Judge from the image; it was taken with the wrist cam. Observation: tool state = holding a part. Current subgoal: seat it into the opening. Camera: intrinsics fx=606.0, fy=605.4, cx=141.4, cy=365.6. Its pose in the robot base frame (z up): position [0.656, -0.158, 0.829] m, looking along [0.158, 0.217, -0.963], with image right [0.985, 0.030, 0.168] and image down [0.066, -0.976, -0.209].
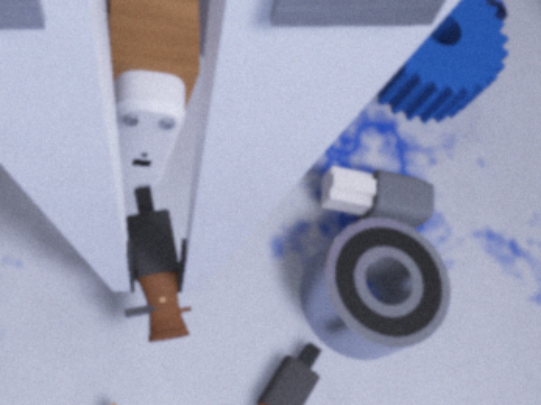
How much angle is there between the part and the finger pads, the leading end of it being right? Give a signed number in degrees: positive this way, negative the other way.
-10
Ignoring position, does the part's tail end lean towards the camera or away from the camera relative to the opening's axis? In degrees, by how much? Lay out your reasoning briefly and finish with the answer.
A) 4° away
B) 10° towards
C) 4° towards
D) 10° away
If it were straight, the part would be seen about 61° from end-on
It's seen about 65° from end-on
Its tail end leans 65 - 61 = 4° away from the camera, so its leading end points towards the camera
Answer: A
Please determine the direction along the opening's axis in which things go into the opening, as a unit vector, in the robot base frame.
[-0.02, 1.00, 0.00]
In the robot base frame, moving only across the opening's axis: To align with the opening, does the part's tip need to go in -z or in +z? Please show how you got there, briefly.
Move right ≈ -0.2 mm, along [0.99, 0.02, 0.16]
Move away from the camera ≈ 2.8 mm, along [0.16, 0.00, -0.99]
z: -0.2 × 0.16 + 2.8 × -0.99 = -2.8 mm
Answer: -z
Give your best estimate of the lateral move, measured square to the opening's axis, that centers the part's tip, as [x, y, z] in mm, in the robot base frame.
[0.3, 0.0, -2.8]
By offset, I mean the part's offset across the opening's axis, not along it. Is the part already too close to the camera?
Yes
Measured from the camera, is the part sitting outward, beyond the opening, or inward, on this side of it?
Inward
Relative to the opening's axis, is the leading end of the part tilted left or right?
left
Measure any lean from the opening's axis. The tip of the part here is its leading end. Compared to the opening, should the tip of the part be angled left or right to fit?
Right.
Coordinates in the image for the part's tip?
(142, 189)
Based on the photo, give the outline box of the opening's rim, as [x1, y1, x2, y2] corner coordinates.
[131, 158, 152, 167]
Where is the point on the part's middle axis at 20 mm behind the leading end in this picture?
(154, 255)
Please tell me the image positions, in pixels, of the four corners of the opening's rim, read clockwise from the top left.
(133, 158), (152, 160), (149, 167), (131, 165)
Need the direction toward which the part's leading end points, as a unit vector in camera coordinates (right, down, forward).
[-0.17, -0.97, 0.16]
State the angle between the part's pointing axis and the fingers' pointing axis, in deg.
94
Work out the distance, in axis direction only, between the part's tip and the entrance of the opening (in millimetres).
9.8
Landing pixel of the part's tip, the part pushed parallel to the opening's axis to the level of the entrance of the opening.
(142, 157)
